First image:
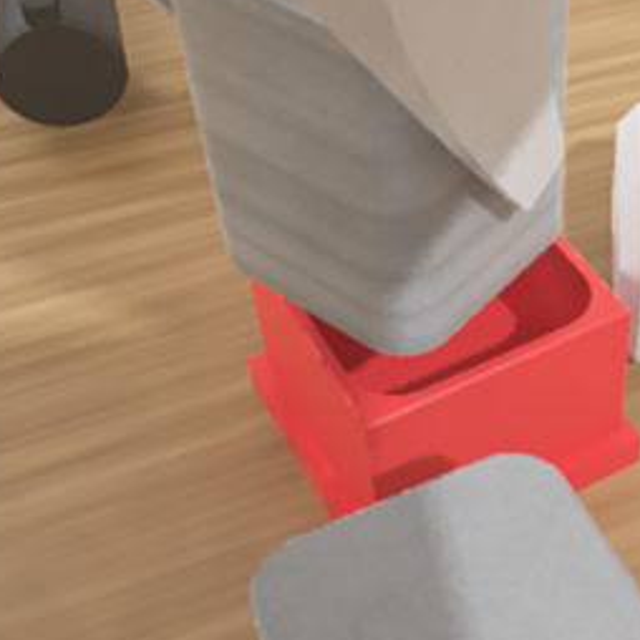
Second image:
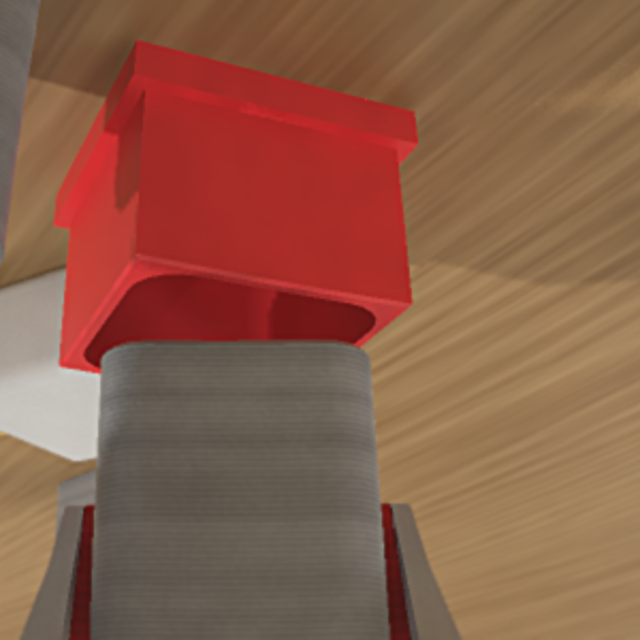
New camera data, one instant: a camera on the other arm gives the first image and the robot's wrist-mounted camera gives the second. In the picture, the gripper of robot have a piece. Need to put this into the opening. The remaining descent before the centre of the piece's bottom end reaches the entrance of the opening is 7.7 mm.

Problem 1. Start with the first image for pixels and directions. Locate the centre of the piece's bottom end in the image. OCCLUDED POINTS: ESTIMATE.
(397, 238)
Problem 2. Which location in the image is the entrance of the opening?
(432, 273)
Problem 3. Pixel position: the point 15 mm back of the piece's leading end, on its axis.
(387, 128)
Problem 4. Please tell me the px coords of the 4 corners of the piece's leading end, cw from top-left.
(216, 254), (385, 130), (570, 222), (411, 369)
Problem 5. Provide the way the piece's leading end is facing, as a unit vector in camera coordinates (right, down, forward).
[-0.03, 0.71, 0.70]
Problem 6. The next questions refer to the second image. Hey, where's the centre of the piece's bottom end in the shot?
(236, 389)
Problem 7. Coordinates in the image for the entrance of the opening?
(224, 341)
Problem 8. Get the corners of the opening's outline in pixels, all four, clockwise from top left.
(144, 265), (394, 310), (286, 399), (72, 366)
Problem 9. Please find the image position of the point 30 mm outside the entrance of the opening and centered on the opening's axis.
(226, 586)
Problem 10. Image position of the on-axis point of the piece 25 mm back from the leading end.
(239, 603)
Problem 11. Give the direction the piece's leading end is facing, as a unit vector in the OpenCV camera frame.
[-0.03, -0.78, 0.63]
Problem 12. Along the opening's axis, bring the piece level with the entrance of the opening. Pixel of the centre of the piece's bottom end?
(235, 328)
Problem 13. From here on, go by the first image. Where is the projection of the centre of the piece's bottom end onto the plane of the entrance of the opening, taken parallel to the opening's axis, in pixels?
(401, 287)
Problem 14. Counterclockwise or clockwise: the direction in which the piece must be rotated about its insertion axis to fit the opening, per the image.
clockwise
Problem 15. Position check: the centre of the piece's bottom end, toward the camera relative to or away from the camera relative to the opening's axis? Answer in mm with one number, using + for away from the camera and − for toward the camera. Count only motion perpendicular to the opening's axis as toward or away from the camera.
-1.9
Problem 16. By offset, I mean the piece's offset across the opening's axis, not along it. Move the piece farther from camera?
Yes
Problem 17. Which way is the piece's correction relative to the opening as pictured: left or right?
Right
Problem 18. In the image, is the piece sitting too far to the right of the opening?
No
